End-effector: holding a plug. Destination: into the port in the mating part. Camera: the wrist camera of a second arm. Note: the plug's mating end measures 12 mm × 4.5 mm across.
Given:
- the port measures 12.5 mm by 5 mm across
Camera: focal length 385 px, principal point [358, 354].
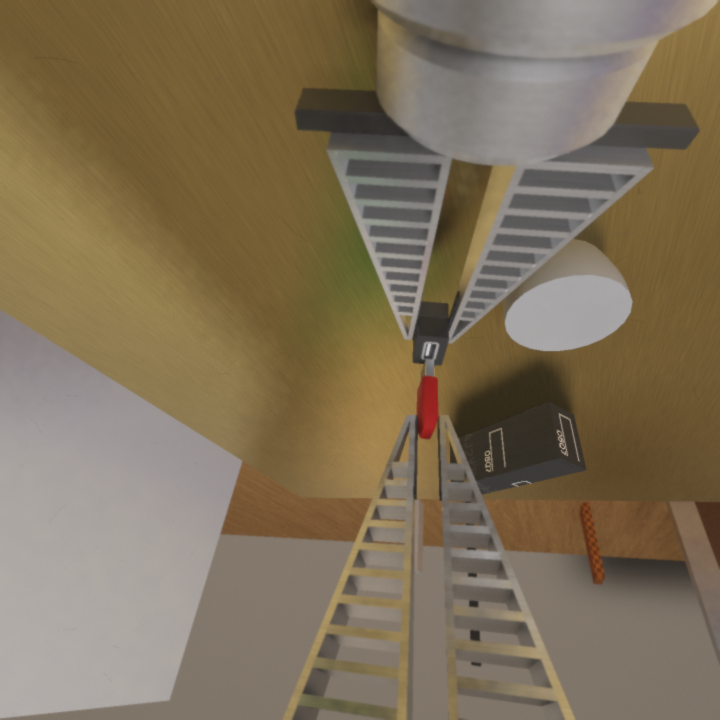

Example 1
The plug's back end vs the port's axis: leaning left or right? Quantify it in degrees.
0°
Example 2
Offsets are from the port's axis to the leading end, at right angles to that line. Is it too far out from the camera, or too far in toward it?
Too far out from the camera, 10.1 mm.
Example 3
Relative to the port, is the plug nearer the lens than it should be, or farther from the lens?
Farther
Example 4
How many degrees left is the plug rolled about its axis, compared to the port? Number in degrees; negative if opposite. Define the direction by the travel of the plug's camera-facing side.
-5
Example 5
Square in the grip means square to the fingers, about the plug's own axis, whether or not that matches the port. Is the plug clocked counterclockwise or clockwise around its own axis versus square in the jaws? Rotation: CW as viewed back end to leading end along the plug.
clockwise
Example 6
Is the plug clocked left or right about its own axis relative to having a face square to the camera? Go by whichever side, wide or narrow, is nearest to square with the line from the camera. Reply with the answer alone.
right
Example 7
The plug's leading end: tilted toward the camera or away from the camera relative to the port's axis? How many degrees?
away, 5°
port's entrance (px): [429, 351]
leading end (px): [427, 366]
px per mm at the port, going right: 2.0
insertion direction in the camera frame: [0.12, -0.80, 0.59]
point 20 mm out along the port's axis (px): [429, 384]
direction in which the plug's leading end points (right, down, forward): [0.12, -0.74, 0.66]
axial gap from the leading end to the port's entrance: 2.3 mm
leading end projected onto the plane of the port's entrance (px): [427, 362]
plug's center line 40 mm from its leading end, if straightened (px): [426, 436]
